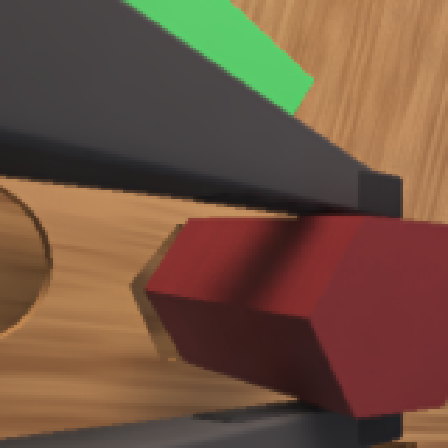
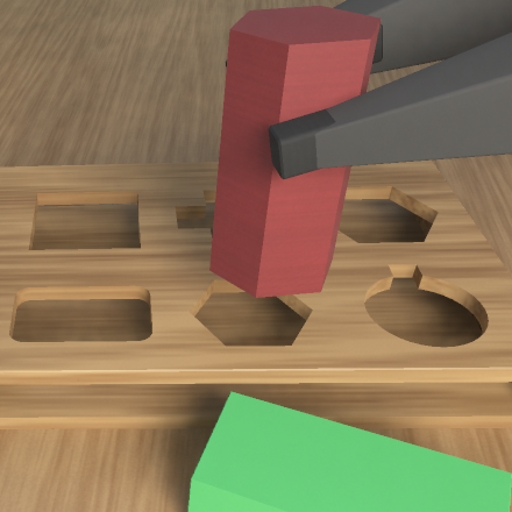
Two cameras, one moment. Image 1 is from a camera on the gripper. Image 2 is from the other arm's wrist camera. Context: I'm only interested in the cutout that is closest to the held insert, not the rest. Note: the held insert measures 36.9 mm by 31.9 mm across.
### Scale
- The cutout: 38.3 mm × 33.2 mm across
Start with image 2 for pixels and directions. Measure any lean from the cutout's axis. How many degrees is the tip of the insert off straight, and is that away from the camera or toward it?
4°, toward the camera
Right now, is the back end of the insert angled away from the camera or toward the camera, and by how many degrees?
Away from the camera, 4 degrees
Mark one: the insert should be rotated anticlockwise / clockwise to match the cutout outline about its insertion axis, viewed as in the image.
clockwise
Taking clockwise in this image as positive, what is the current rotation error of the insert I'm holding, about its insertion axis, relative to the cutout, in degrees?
-7°
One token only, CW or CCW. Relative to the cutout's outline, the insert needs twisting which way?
CW
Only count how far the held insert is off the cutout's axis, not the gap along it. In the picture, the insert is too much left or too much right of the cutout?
Too much right
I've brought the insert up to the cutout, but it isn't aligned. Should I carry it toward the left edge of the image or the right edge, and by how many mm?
The left edge, 3.9 mm
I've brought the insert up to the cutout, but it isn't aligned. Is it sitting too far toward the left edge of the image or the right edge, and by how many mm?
The right edge, 3.9 mm
